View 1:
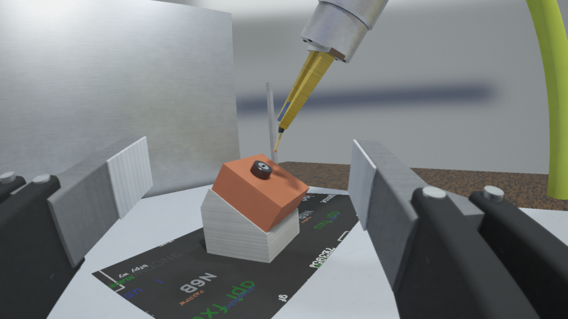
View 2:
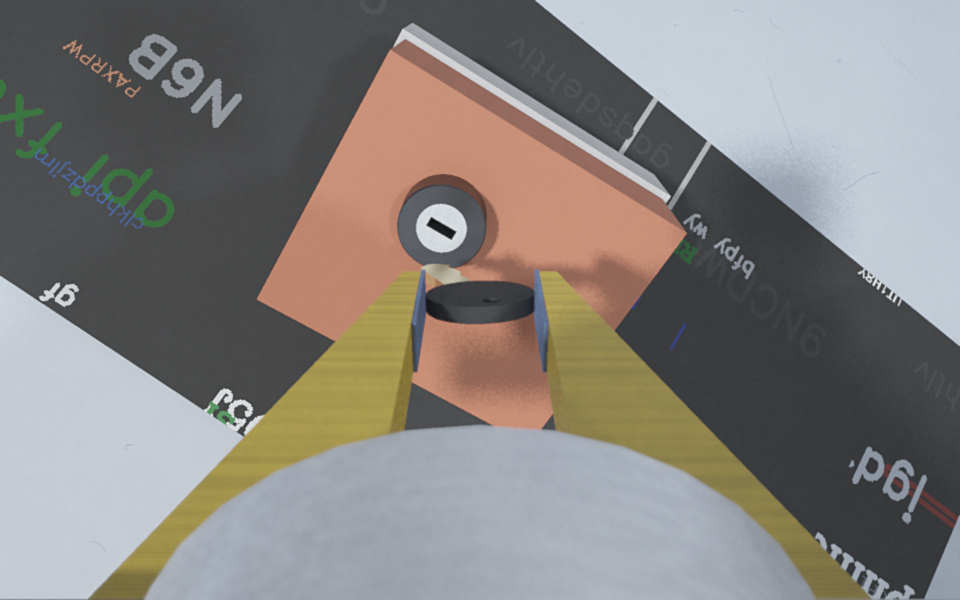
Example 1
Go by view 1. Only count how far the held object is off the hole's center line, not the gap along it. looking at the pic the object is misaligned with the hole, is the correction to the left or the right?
to the left
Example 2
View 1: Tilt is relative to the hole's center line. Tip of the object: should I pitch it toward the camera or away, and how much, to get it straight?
Away, 19.5°
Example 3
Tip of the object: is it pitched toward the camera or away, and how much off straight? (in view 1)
Toward, 19.5°
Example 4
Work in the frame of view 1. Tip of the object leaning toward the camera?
Yes
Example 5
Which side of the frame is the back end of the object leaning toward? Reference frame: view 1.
Left
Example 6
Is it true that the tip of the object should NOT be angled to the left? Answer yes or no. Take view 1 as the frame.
no
